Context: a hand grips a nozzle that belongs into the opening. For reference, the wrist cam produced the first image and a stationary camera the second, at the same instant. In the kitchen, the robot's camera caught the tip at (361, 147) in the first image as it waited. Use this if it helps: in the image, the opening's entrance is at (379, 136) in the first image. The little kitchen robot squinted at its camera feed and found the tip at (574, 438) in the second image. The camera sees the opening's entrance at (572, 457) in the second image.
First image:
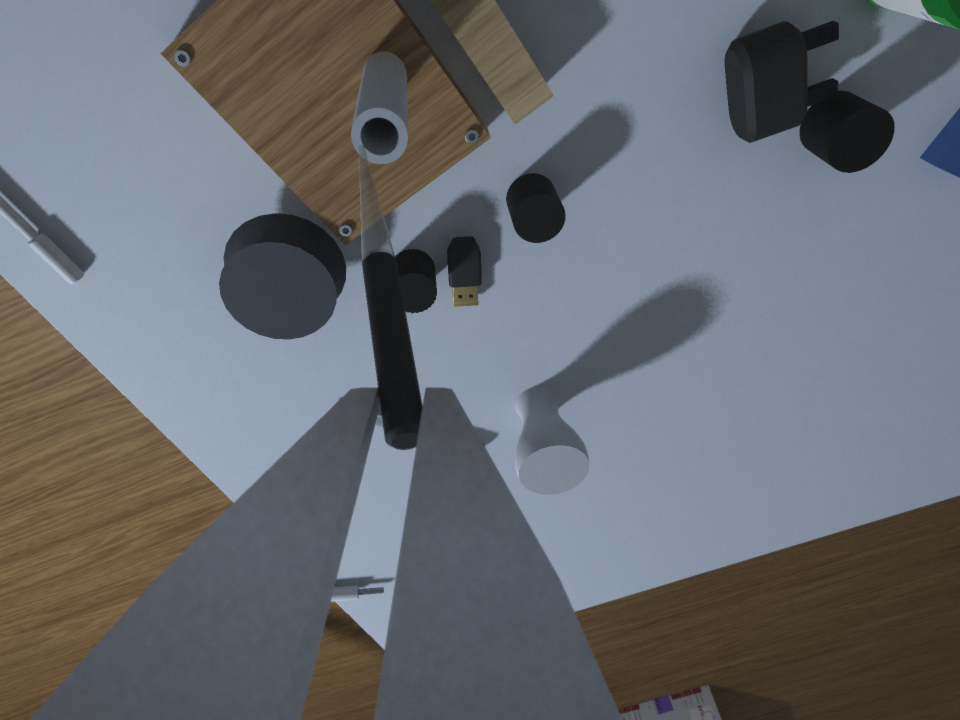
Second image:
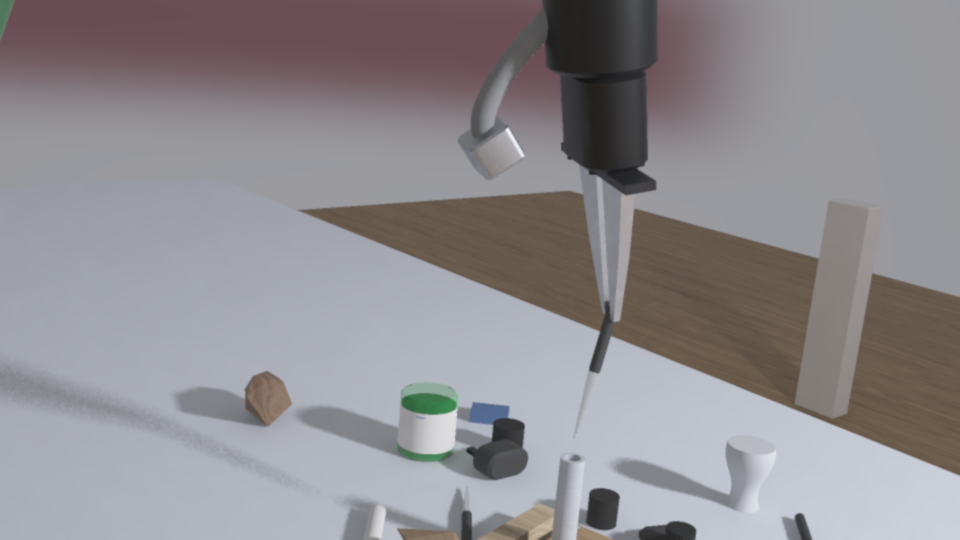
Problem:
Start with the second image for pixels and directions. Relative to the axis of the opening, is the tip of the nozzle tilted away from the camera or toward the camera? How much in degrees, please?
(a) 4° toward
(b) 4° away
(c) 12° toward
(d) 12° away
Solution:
c

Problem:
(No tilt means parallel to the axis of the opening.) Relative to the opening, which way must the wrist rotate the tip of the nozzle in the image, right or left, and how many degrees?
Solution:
Right, 10 degrees

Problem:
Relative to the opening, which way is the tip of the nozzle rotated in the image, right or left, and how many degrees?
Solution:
Left, 10 degrees

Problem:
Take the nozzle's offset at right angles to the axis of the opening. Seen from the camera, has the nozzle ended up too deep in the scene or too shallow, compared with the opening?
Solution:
Too shallow
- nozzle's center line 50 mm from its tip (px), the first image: (381, 279)
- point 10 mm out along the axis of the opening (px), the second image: (574, 443)
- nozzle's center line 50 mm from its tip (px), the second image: (596, 363)
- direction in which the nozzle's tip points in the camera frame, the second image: [-0.28, 0.96, 0.06]
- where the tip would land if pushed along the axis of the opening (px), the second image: (571, 460)
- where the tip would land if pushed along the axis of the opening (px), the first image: (364, 128)

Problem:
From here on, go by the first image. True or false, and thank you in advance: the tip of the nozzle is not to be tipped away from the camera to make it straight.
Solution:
False

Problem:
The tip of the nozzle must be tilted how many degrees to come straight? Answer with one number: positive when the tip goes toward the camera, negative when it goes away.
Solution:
-13°
